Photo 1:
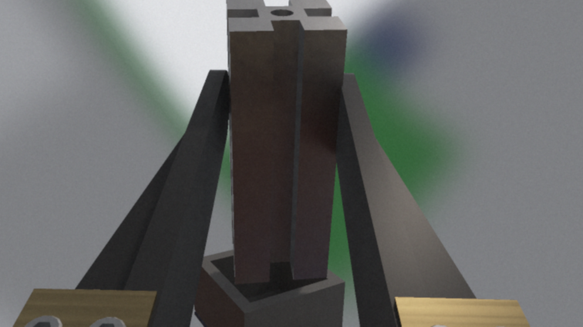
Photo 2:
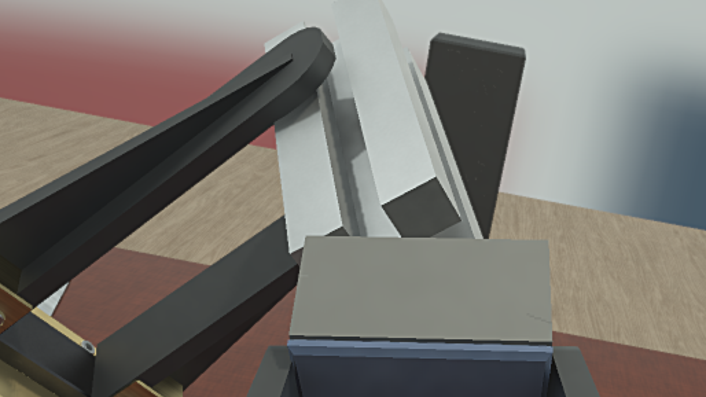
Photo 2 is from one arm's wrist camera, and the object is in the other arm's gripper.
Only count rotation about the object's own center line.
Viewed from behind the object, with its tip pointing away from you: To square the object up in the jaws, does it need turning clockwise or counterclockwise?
Clockwise
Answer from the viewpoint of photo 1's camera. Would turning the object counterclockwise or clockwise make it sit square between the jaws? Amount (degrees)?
Clockwise, 8 degrees
